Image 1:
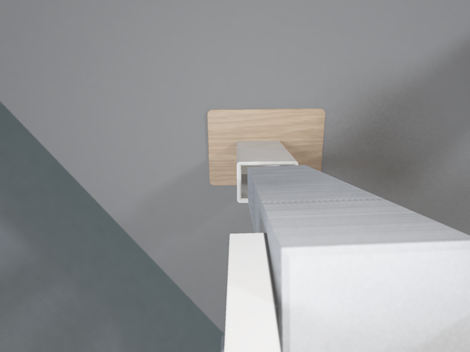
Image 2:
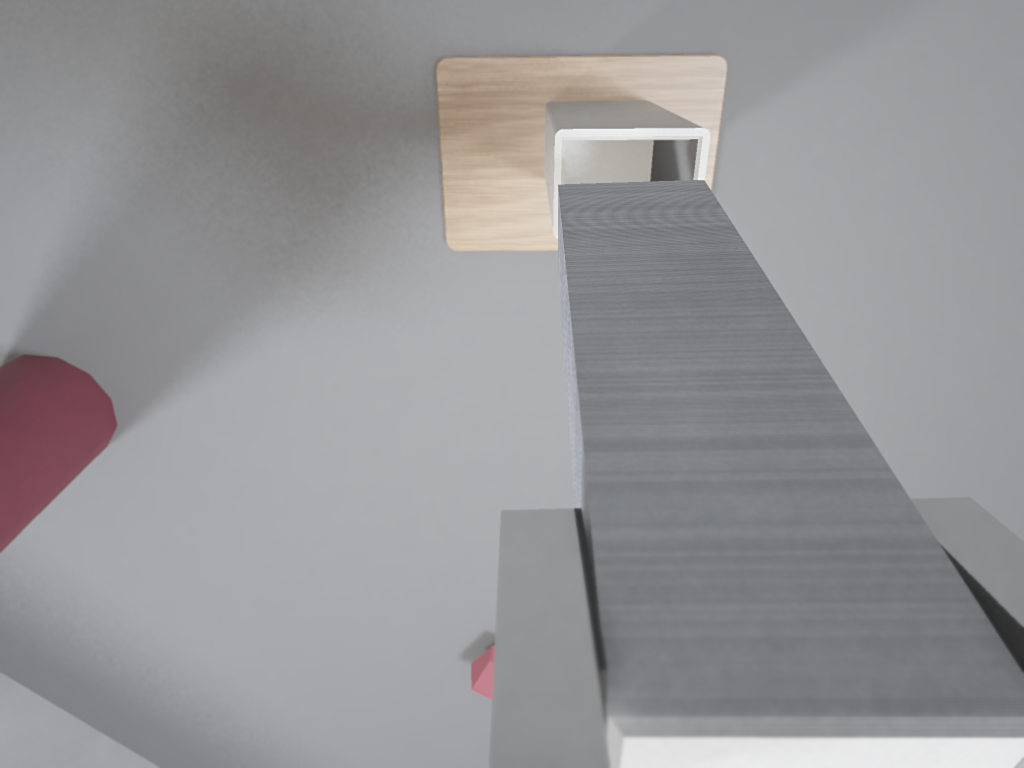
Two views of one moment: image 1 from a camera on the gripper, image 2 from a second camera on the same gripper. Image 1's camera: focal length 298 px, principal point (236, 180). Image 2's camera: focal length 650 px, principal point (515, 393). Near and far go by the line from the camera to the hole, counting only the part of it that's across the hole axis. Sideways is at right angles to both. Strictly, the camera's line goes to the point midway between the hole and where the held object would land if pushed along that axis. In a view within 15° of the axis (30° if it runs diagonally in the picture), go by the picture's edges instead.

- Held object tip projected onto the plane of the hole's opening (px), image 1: (271, 174)
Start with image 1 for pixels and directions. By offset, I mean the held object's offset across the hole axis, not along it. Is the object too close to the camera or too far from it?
Too close
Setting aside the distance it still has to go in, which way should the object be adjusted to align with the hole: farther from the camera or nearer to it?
Farther
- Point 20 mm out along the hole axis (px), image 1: (270, 191)
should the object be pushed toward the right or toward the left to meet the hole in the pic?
toward the left
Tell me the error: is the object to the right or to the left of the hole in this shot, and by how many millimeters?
To the right, 5 millimeters
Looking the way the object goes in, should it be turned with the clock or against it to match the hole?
With it
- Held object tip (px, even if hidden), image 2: (627, 226)
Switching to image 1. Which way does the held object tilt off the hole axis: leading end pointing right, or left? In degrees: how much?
Left, 3°
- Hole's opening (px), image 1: (267, 182)
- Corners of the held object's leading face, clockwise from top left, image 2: (562, 187), (697, 183), (687, 262), (562, 265)
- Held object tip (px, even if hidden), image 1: (276, 184)
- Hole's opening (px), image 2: (628, 185)
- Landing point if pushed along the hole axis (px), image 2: (616, 206)
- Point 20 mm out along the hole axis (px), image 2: (639, 200)
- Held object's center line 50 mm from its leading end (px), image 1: (291, 202)
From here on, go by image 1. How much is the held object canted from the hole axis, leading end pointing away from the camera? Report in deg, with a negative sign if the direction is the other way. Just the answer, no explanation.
7
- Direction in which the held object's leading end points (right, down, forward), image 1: [-0.01, -0.15, 0.99]
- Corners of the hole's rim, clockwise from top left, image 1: (241, 165), (294, 165), (292, 198), (241, 199)
